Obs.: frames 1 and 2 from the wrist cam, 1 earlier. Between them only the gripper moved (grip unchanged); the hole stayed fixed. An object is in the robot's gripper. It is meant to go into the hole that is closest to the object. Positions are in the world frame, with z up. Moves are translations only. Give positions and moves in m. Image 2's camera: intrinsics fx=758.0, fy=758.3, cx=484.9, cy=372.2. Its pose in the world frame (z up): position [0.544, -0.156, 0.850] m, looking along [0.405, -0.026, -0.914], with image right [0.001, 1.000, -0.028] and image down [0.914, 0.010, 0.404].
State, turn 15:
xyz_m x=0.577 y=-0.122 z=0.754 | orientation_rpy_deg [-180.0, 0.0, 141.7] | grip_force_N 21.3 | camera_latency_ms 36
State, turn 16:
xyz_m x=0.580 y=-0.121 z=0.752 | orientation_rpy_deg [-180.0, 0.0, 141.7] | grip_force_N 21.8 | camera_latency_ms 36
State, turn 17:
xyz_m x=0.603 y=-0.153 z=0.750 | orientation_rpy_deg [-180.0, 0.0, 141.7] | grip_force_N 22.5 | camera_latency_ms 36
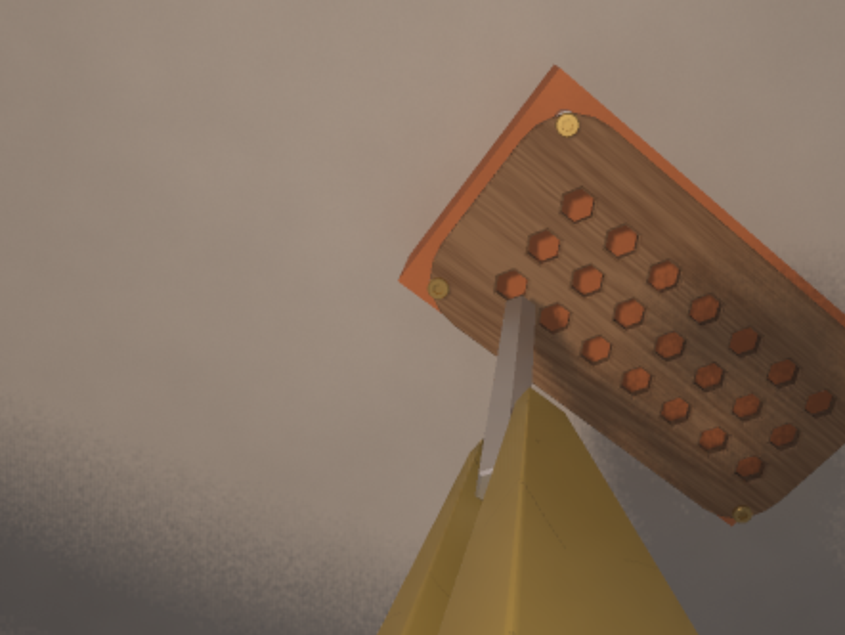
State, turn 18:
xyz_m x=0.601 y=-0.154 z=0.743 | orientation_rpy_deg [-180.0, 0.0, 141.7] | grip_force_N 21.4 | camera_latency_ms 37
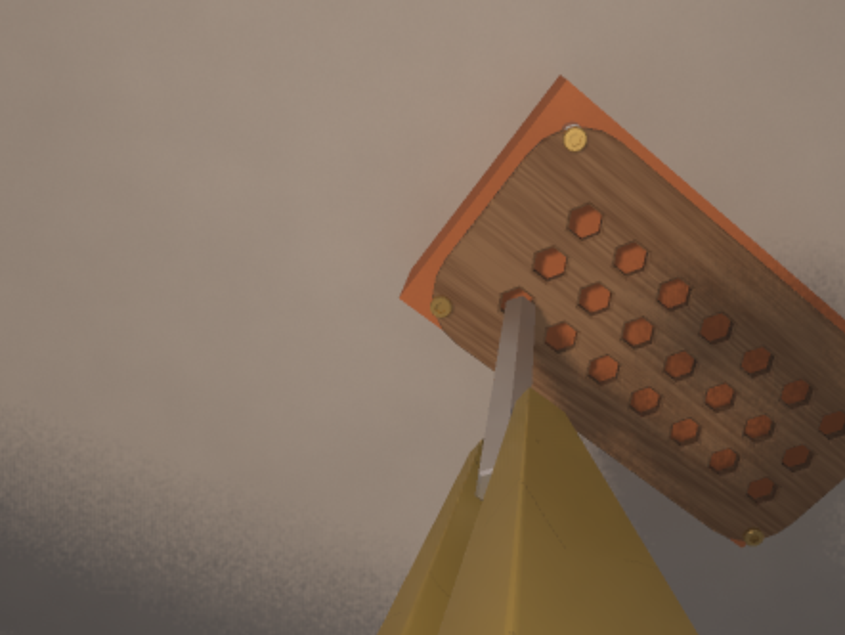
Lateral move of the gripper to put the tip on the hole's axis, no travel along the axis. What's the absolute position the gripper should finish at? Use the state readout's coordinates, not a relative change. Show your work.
Now at x=0.601 y=-0.154 z=0.743
Move by x=0.000 y=-0.001 z=0.000
x: 0.601 + 0.000 = 0.601
y: -0.154 - 0.001 = -0.155
z: 0.743 + 0.000 = 0.743
Answer: x=0.601 y=-0.155 z=0.743

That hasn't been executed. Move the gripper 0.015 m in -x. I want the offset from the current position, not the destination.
x=-0.015 y=0.000 z=0.000
